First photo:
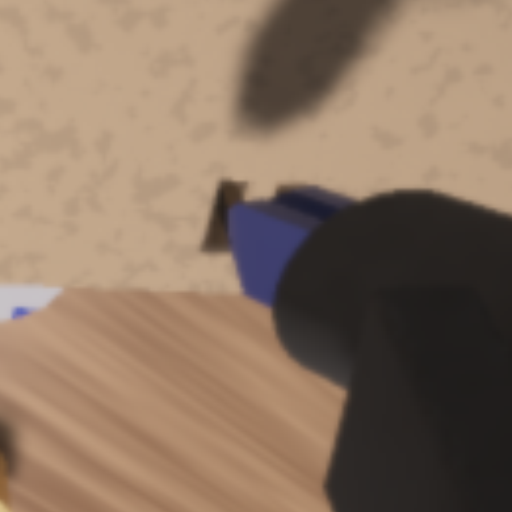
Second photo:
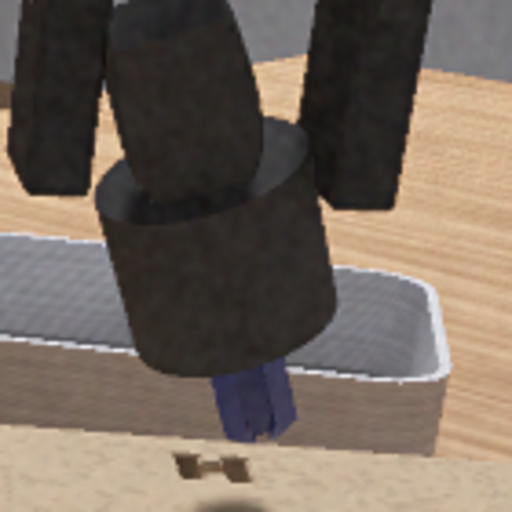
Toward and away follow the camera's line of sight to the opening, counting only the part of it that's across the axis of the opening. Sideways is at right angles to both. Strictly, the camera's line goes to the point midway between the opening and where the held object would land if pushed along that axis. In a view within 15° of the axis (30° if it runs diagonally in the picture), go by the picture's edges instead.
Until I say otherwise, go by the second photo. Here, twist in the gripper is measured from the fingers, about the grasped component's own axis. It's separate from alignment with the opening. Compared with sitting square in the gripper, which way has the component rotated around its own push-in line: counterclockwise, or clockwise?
It has rotated counterclockwise, by 5 degrees.

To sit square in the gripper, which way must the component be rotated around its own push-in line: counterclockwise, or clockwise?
It must be rotated clockwise, by 5 degrees.

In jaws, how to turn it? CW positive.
+5°

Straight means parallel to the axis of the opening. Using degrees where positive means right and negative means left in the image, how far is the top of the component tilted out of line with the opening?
-15°

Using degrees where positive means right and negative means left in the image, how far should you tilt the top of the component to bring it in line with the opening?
15°

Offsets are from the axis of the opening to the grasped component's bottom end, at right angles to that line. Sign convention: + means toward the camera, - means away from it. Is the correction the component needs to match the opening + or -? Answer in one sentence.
The correction is -.

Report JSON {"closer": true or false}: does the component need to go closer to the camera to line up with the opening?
{"closer": false}

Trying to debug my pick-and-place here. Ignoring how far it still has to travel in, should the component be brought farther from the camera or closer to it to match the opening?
Farther

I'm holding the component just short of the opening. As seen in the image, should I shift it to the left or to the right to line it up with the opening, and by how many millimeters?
To the left, 4.5 mm

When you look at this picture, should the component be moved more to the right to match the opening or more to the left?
left

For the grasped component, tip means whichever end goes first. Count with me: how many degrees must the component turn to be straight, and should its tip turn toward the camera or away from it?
31 degrees, toward the camera.

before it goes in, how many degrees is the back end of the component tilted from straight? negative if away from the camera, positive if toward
+31°

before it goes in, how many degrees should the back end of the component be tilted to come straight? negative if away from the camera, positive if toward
-31°
